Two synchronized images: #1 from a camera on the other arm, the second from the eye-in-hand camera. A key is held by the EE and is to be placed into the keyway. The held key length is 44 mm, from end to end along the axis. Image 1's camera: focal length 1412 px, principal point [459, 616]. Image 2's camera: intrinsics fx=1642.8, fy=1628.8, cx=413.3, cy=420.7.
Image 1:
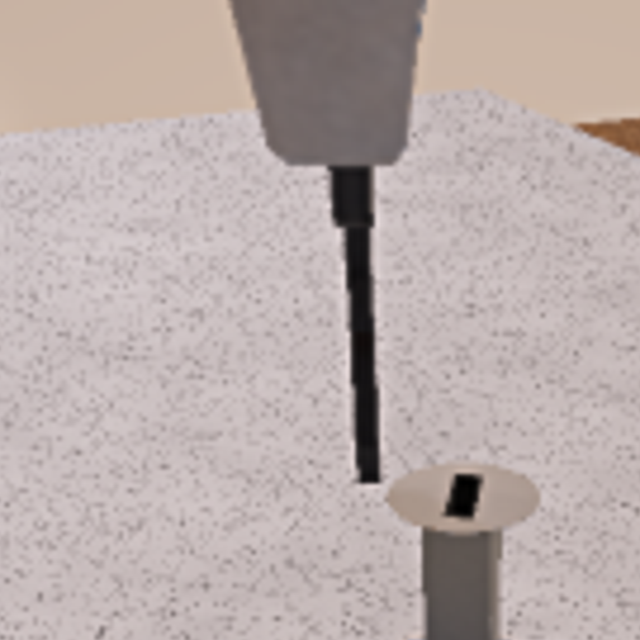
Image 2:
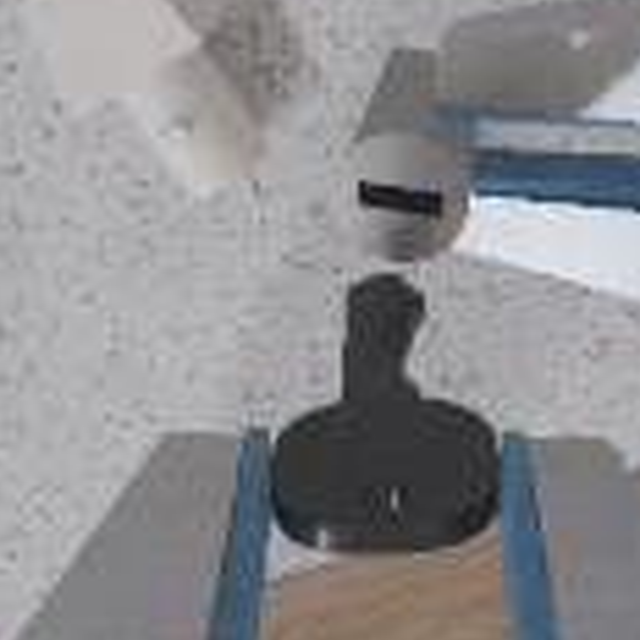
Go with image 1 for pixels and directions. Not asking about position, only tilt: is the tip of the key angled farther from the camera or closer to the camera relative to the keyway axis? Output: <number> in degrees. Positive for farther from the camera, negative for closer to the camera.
+8
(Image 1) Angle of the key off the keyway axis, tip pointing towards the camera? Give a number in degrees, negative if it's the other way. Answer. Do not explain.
-8
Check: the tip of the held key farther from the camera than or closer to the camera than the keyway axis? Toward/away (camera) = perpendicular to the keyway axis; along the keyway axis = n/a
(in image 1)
farther
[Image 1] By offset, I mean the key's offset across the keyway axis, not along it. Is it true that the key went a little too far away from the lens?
Yes
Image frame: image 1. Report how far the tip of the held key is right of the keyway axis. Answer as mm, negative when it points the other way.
-8.5
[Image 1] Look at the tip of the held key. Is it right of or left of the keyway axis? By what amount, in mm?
left, 8.5 mm
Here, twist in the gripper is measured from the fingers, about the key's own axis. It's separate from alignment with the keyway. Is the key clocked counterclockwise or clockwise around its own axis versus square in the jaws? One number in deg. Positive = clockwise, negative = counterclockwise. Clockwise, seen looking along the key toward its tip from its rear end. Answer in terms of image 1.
-4
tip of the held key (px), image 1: [369, 476]
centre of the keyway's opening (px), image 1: [463, 496]
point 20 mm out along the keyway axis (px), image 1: [464, 280]
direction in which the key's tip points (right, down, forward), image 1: [0.00, 0.77, 0.64]
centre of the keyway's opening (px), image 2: [400, 199]
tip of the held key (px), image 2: [387, 281]
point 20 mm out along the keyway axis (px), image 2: [370, 291]
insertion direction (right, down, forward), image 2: [0.13, -0.53, 0.84]
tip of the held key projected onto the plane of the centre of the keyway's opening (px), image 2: [389, 275]
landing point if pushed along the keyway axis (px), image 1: [370, 490]
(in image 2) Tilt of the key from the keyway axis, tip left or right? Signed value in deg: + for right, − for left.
-7
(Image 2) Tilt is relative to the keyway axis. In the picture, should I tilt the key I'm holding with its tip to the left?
No
